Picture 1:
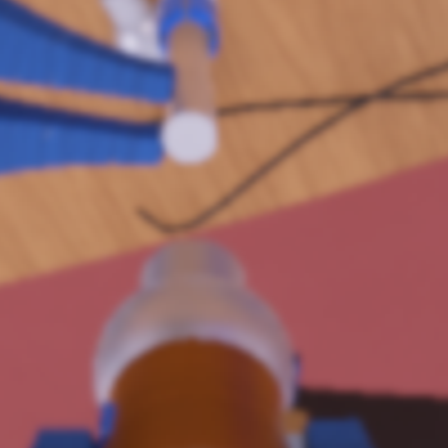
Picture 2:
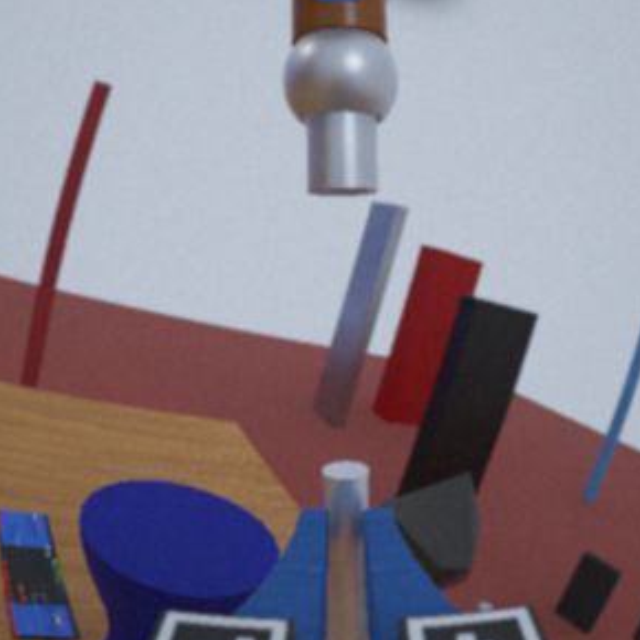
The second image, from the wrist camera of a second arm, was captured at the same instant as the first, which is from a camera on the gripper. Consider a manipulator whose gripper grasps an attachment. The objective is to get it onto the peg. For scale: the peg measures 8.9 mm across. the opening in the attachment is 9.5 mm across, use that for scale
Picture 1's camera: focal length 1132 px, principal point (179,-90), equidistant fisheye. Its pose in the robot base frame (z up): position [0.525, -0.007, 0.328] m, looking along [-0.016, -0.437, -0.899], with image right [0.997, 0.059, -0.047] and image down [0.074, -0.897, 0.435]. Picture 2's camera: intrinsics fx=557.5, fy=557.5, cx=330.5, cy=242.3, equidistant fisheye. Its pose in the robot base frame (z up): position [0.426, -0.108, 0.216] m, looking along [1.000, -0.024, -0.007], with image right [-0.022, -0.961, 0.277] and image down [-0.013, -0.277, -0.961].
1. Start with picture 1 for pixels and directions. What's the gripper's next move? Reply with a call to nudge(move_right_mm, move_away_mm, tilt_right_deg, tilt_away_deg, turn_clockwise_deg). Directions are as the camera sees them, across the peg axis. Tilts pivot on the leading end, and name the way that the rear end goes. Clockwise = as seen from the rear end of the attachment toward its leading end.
nudge(0.0, -0.2, 0, 0, 0)
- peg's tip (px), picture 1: (189,138)
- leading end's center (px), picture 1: (192,283)
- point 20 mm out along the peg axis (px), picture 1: (190,183)
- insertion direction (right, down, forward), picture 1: [0.00, -0.16, 0.99]
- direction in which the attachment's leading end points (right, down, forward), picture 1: [0.00, -0.16, 0.99]
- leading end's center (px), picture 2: (342,193)
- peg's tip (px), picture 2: (345,470)
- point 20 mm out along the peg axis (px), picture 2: (344,371)
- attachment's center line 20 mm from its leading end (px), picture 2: (340,88)
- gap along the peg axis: 53.1 mm
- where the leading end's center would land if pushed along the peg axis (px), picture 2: (346,470)
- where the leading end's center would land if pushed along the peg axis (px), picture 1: (189,139)
